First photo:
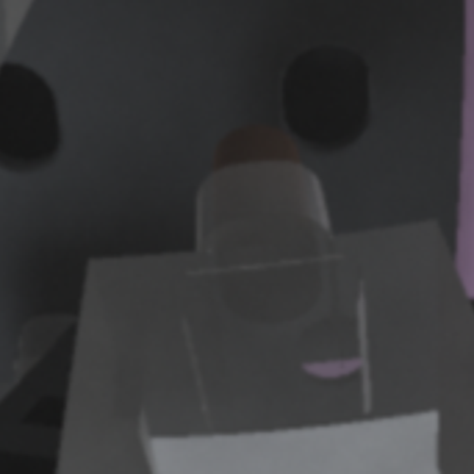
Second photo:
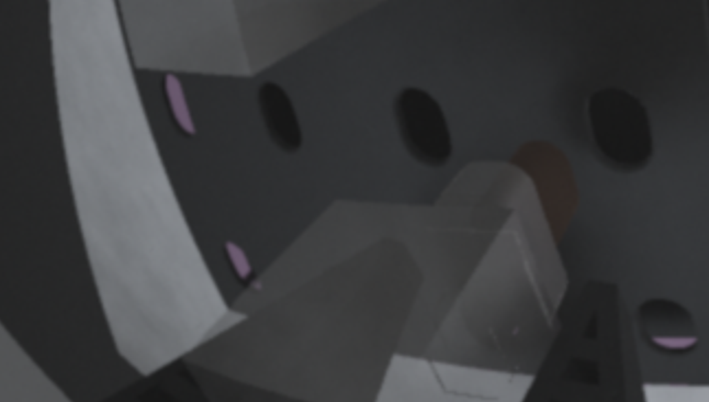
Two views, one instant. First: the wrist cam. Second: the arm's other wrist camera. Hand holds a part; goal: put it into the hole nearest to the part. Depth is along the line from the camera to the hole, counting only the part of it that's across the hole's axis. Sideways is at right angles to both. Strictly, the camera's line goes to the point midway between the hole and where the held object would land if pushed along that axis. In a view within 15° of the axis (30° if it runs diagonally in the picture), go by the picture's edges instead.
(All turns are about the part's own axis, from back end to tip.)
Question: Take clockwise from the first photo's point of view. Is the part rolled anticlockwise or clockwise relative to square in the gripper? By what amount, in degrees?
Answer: 5° anticlockwise

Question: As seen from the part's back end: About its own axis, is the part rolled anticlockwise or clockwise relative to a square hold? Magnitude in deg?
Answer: 5° anticlockwise
